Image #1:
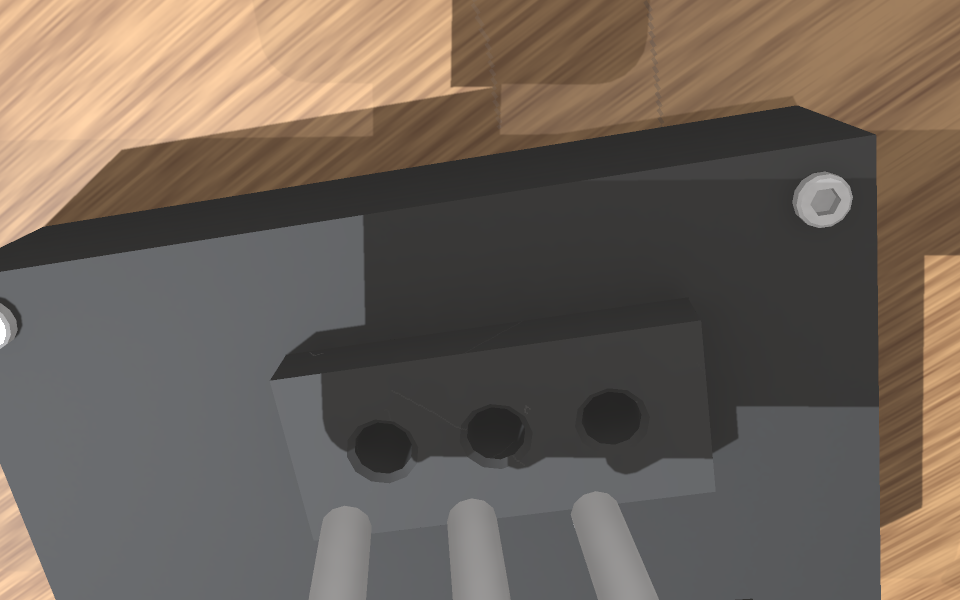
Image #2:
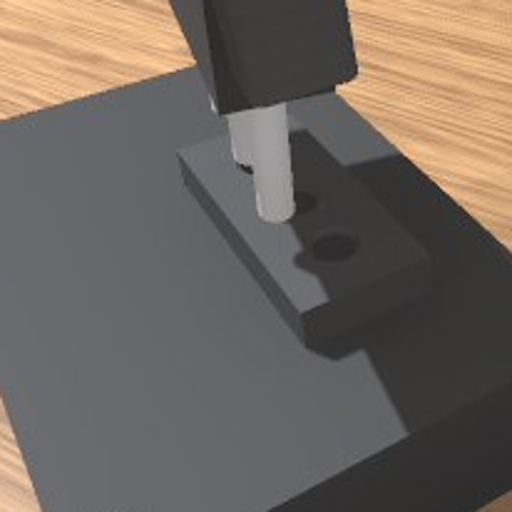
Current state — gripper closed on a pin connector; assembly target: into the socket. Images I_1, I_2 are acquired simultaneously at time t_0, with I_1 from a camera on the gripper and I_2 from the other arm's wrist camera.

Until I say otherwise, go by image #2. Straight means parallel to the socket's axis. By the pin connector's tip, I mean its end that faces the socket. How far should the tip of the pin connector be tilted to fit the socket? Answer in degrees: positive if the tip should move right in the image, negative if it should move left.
+3°
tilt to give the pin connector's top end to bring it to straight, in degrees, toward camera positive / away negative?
-6°
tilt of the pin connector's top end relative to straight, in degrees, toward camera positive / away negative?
+6°
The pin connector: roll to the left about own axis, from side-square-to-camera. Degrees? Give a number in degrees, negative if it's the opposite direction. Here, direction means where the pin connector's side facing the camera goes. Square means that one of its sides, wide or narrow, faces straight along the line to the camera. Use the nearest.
-11
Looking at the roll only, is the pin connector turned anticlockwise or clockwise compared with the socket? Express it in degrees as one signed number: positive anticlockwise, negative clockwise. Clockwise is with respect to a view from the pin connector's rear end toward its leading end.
-9
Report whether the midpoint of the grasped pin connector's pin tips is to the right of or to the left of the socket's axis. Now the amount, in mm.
left, 5.0 mm
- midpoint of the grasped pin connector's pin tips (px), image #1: (472, 520)
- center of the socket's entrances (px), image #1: (495, 437)
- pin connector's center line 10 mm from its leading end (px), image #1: (480, 586)
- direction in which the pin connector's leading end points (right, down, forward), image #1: [-0.08, -0.31, 0.95]
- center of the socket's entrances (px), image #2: (294, 199)
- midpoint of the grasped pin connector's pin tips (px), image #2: (250, 154)
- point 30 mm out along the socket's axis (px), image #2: (265, 6)
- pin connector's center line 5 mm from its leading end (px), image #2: (247, 126)
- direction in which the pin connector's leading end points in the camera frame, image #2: [-0.08, 0.71, 0.70]
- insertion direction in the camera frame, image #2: [-0.01, 0.78, 0.63]
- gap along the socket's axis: 7.9 mm
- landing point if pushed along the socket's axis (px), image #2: (259, 199)
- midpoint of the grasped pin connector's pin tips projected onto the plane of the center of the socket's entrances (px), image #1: (475, 476)
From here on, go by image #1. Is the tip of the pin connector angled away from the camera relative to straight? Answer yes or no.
yes
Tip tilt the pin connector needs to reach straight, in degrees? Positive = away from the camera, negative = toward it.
-2°
